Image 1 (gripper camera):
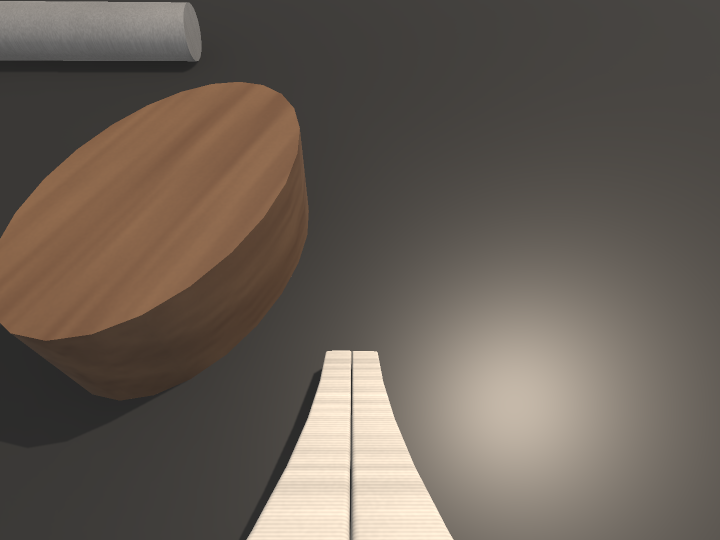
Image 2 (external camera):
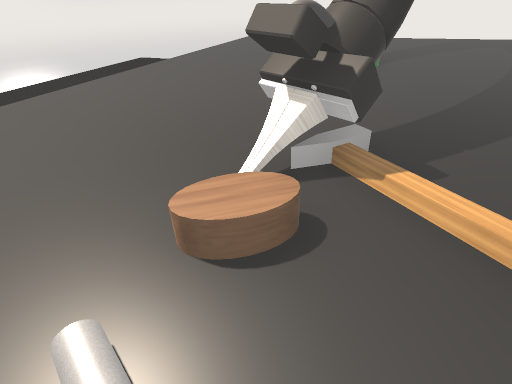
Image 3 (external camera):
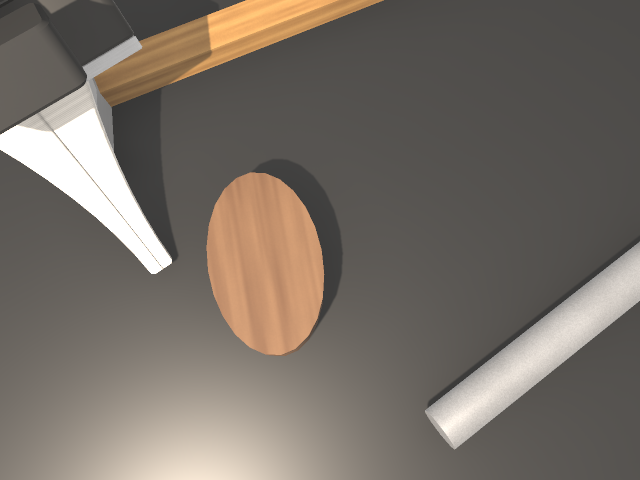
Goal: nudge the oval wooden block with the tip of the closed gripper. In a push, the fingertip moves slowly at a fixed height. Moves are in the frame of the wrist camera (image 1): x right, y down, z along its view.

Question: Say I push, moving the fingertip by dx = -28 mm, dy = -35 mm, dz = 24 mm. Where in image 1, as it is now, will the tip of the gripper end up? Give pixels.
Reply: [259, 225]

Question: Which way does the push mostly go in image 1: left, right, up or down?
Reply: up

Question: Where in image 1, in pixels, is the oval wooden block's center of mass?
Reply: [185, 225]

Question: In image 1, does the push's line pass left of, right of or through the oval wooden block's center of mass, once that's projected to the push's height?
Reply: Right of it

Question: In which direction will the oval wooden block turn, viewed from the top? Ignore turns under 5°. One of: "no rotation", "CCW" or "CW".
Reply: CCW

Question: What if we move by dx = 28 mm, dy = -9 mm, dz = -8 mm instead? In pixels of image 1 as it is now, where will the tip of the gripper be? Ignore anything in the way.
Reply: [475, 327]

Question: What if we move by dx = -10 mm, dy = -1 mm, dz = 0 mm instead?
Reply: [309, 353]
